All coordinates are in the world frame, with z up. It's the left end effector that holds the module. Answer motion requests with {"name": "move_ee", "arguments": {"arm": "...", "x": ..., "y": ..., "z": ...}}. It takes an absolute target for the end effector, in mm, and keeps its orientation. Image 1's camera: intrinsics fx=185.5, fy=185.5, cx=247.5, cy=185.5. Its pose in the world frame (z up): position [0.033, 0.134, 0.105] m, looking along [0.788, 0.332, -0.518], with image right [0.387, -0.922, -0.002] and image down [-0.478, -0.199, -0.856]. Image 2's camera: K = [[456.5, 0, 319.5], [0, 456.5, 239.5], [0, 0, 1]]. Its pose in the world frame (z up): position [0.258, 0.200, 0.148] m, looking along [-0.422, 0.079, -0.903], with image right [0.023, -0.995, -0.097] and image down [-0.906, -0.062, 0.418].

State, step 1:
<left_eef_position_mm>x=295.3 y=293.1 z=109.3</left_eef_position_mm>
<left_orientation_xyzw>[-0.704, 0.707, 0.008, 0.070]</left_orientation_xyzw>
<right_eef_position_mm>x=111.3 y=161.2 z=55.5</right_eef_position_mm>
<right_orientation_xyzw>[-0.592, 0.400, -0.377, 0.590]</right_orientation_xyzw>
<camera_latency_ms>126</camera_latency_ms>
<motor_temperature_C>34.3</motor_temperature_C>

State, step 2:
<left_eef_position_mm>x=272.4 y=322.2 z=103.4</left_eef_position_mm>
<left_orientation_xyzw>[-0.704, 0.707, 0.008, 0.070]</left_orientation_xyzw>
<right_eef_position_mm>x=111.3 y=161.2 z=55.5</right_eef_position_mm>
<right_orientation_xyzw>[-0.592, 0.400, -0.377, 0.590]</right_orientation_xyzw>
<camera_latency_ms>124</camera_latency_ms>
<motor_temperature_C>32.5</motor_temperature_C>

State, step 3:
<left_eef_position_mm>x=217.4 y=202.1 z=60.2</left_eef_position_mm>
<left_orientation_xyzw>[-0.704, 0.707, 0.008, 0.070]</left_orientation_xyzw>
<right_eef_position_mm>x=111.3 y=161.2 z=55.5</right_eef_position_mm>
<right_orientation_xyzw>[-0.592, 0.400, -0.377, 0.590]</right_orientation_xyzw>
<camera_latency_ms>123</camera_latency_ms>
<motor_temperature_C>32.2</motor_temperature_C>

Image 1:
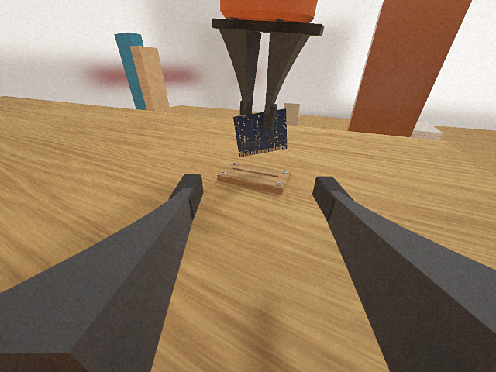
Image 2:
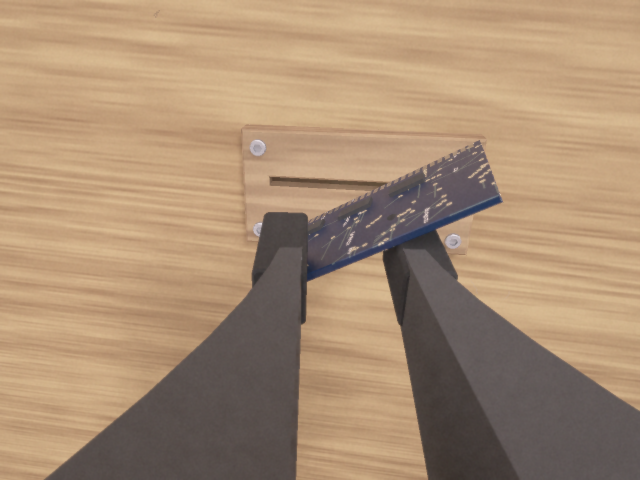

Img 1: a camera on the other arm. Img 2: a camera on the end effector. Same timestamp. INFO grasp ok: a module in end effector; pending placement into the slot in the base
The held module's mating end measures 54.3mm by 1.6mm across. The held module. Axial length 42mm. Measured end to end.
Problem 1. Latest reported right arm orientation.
[-0.592, 0.400, -0.377, 0.590]
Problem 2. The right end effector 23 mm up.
{"name": "move_ee", "arguments": {"arm": "right", "x": 111.3, "y": 161.2, "z": 78.5}}
